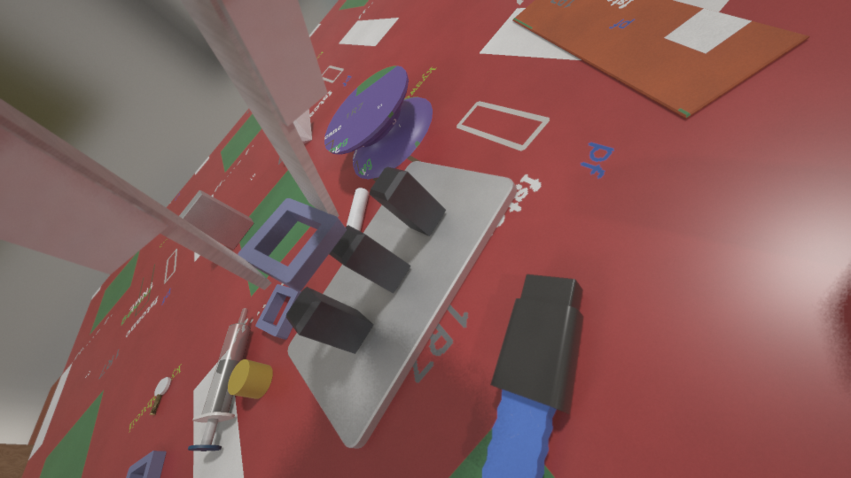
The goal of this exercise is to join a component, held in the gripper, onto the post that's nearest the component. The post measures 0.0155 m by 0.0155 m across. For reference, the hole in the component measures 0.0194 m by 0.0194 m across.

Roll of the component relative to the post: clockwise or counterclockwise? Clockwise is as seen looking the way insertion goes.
counterclockwise
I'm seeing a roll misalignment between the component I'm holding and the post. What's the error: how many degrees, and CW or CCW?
9° CCW
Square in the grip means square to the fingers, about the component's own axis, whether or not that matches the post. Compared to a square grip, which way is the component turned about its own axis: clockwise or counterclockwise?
counterclockwise
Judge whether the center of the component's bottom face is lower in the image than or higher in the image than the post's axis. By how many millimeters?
lower, 11 mm
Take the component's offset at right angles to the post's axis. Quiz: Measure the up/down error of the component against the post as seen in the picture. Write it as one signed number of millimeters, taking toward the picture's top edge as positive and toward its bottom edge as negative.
-11 mm
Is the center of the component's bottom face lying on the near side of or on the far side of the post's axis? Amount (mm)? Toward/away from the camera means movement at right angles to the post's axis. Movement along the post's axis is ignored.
far side, 1 mm
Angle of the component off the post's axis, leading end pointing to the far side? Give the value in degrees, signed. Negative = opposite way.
18
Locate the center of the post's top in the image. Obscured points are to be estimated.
[343, 242]
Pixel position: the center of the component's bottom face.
[298, 247]
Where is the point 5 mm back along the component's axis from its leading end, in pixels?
[291, 240]
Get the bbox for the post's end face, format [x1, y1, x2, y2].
[329, 227, 357, 258]
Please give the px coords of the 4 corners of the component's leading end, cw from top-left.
[297, 208], [348, 229], [300, 293], [249, 264]
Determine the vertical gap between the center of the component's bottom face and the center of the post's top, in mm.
15 mm
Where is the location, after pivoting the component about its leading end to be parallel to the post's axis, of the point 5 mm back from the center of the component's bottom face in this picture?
[287, 241]
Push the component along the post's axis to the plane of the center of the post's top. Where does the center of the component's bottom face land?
[328, 263]
